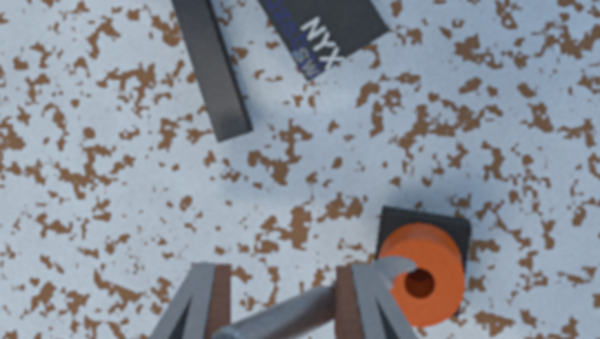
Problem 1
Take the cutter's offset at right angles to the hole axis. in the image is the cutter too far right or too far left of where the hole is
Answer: too far left
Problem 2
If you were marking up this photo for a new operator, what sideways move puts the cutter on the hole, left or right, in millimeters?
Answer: Right, 3 mm
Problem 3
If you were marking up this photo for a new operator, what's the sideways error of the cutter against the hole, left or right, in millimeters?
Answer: Left, 3 mm
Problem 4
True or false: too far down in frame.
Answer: False
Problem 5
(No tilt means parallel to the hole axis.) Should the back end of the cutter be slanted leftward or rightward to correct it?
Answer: It should be slanted rightward.
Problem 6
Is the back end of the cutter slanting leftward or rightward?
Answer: It slants leftward.
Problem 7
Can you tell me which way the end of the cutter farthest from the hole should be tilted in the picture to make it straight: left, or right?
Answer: Right
